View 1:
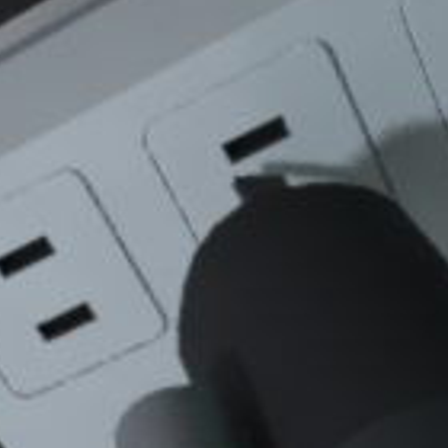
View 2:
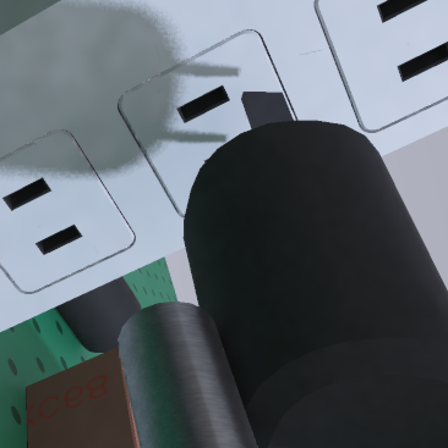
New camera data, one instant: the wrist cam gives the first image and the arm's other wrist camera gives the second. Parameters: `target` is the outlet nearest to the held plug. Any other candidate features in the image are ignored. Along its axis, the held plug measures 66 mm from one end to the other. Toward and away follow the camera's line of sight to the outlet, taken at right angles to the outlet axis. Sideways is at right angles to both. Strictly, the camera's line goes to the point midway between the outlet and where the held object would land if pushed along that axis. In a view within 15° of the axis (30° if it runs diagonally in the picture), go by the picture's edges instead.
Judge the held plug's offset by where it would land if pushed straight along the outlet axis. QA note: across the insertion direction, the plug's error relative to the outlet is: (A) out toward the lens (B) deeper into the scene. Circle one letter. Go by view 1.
B

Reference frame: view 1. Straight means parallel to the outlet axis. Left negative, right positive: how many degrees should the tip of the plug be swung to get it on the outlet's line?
4.5°

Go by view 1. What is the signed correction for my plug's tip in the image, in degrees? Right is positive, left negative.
4.5°

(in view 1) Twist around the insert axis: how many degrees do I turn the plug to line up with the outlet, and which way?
32.1°, counterclockwise

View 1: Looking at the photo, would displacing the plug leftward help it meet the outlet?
No

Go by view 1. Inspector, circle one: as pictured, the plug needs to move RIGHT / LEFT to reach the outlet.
Right

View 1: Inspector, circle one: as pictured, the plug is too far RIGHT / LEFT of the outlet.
Left
